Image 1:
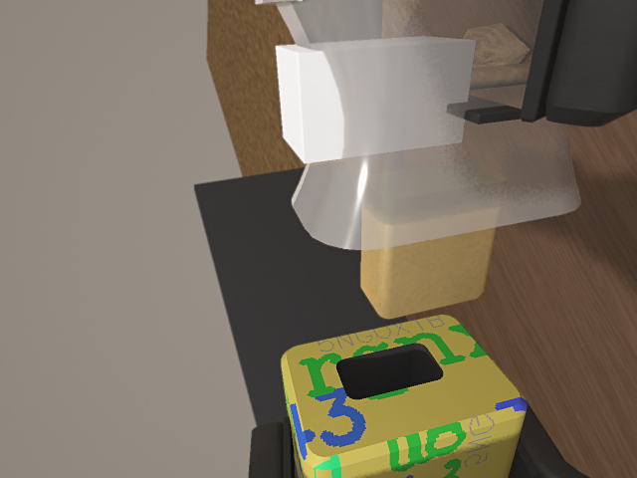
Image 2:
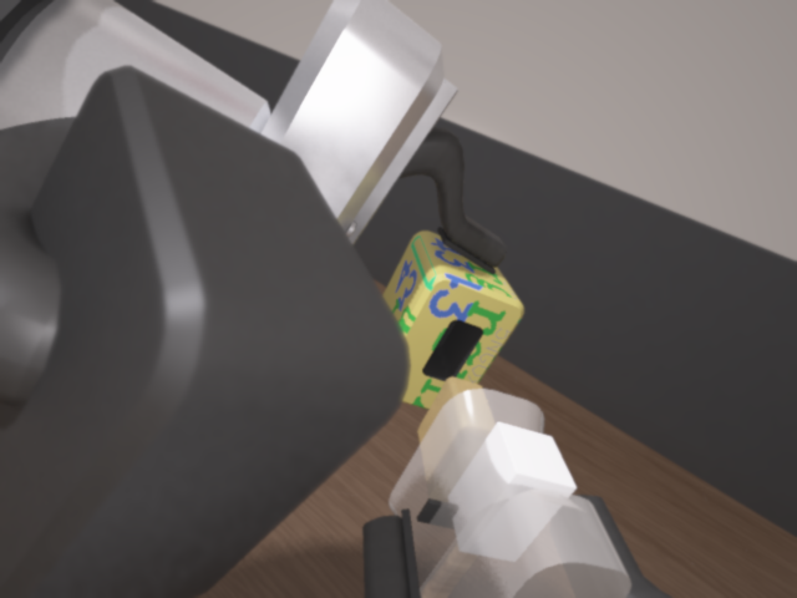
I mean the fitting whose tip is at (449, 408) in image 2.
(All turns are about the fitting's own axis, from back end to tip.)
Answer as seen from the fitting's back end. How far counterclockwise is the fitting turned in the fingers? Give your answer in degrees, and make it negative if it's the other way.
-26
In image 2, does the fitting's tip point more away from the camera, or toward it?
Away
